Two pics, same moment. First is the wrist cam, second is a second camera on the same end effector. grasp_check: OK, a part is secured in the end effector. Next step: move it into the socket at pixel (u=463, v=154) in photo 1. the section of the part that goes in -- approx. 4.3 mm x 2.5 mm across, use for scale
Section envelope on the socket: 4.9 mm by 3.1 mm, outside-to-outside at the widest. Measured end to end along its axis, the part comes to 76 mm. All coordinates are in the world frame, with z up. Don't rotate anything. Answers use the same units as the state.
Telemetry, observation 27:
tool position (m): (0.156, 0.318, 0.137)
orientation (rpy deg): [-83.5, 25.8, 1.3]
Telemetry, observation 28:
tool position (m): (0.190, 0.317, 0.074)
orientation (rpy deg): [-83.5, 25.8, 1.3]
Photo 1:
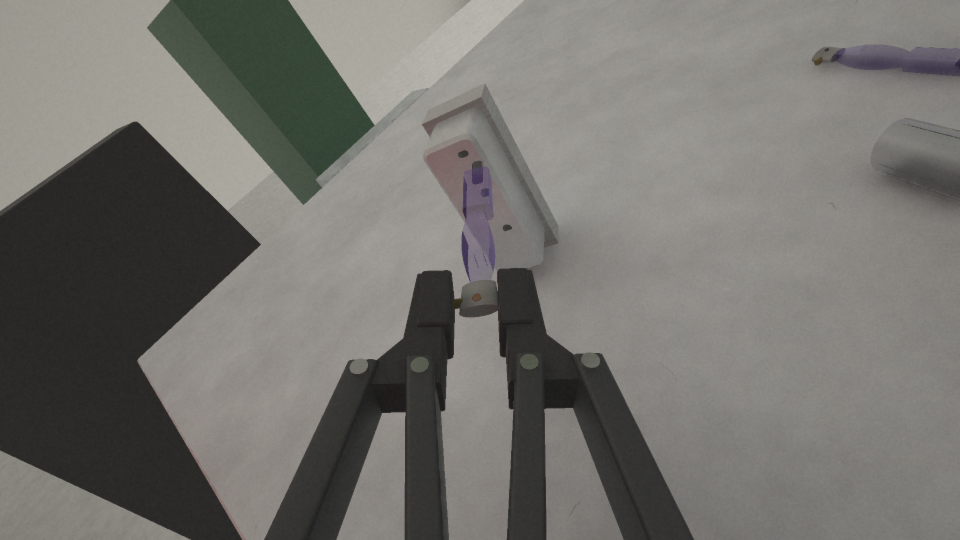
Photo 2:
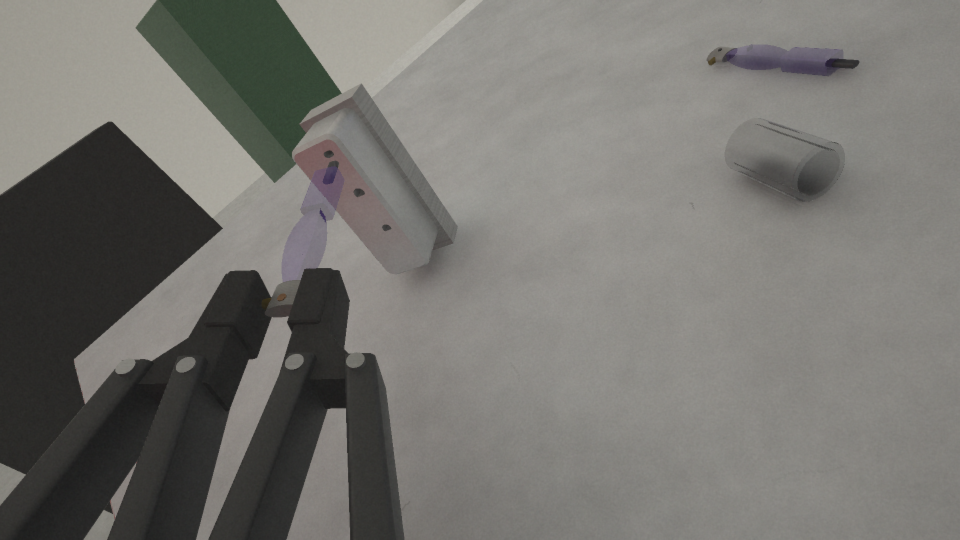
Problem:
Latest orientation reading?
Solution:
[-83.5, 25.8, 1.3]
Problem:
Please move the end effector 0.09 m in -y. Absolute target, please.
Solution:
(0.190, 0.227, 0.074)
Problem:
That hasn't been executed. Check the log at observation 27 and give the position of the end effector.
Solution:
(0.156, 0.318, 0.137)
